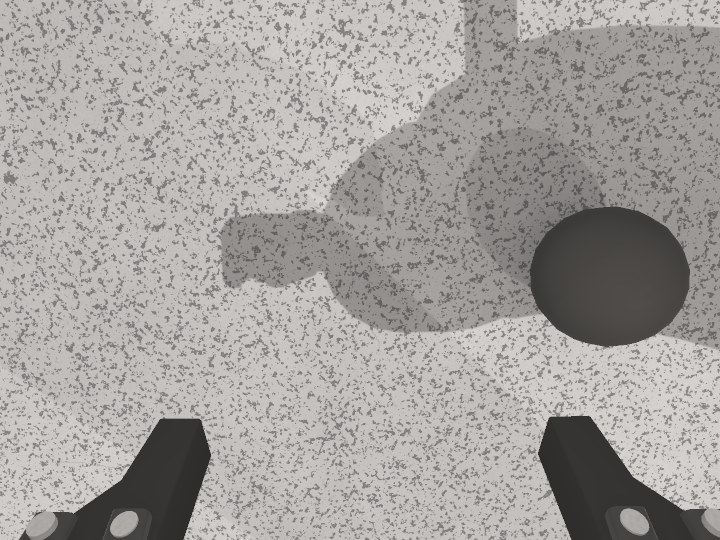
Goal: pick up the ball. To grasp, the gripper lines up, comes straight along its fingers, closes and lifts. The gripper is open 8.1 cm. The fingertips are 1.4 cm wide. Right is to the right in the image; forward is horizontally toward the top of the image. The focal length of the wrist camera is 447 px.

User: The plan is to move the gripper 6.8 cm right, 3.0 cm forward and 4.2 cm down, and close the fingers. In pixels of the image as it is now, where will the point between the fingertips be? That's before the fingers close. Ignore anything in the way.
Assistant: (584, 277)

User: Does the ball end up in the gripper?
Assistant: Yes.

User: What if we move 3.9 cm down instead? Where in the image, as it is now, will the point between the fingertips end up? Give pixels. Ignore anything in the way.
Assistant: (371, 369)

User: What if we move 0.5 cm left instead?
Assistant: (353, 437)

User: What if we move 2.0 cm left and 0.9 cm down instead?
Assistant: (296, 417)

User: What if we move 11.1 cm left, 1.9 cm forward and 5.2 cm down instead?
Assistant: (51, 303)
